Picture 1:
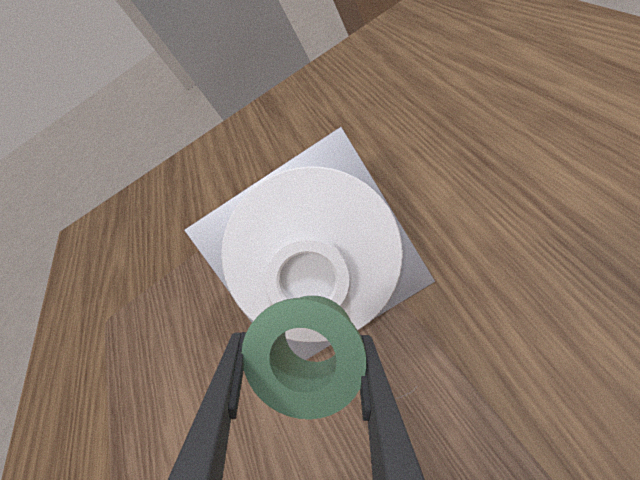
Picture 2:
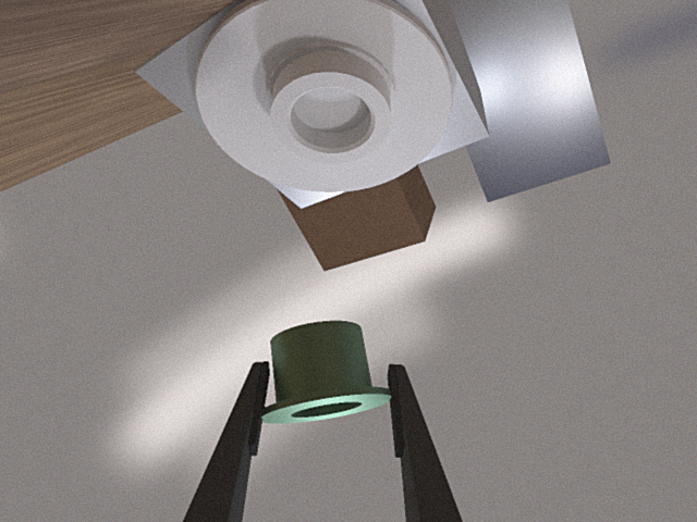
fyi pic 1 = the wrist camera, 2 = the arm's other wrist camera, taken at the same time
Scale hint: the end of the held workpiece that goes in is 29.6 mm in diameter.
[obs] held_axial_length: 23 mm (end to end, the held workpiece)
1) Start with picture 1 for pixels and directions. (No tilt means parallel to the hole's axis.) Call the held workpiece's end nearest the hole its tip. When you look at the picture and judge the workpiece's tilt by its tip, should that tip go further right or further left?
The tip should go further left.
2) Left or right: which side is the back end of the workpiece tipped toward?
Left
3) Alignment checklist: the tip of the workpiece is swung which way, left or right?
right
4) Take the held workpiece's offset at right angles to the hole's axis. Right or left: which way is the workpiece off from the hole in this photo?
It's off to the right.
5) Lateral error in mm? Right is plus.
2.6 mm
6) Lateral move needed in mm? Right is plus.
-2.6 mm
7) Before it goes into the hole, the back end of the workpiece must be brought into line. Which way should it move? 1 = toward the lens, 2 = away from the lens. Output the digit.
2
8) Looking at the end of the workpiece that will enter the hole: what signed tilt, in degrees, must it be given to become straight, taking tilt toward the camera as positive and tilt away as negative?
3°
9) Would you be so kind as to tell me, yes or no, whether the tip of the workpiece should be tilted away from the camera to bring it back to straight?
No
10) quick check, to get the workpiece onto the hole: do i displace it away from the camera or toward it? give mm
away from the camera, 6.8 mm
